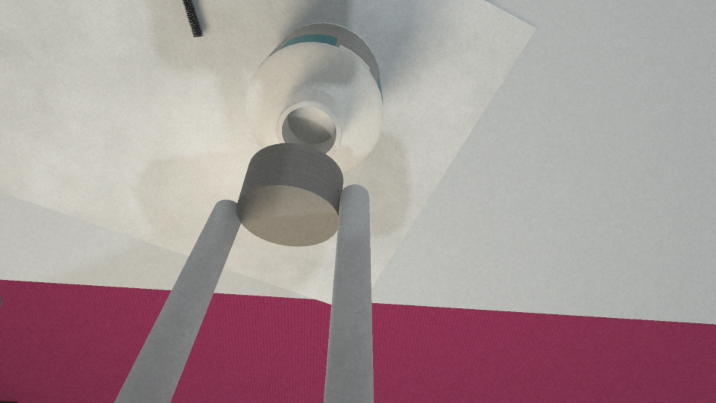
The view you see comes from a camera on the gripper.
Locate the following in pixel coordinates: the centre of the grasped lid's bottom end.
(296, 177)
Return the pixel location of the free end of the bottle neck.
(309, 133)
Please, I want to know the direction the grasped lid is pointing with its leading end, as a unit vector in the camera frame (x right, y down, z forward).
[0.05, -0.78, 0.62]
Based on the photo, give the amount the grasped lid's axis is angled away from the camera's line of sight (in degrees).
49 deg
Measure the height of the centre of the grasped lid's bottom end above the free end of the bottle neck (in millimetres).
34.1 mm
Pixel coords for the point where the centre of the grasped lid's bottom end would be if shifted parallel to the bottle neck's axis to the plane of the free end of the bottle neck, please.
(307, 139)
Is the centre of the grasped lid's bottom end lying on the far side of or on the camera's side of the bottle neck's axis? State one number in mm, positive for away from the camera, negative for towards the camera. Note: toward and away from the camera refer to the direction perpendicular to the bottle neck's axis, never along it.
+3.2
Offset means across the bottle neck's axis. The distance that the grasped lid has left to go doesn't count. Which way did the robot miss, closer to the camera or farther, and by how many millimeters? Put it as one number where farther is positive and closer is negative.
+3.2 mm
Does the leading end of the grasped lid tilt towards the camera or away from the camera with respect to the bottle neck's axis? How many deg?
Towards, 20 deg
